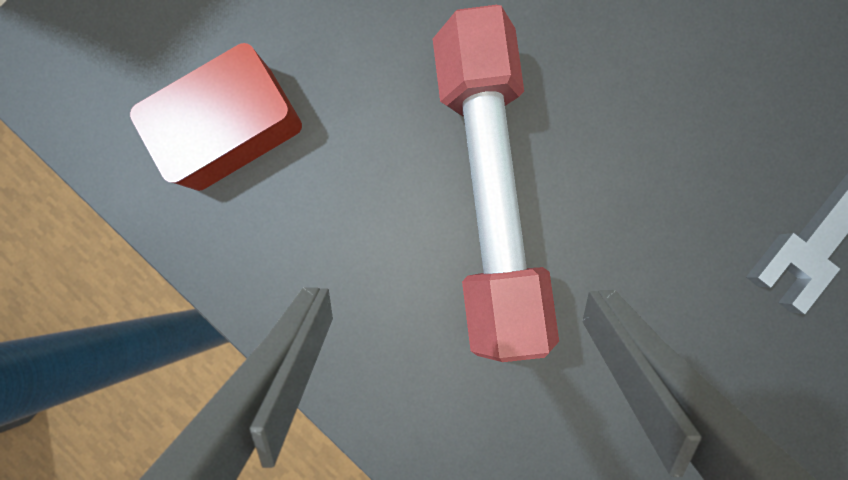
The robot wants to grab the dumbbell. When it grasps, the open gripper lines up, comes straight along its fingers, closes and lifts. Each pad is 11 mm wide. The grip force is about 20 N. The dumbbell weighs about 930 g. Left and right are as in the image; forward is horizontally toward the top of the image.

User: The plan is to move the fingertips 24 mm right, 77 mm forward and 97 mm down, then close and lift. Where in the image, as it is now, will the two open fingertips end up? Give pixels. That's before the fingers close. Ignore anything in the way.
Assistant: [423, 149] and [552, 149]

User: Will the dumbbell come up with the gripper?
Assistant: No.
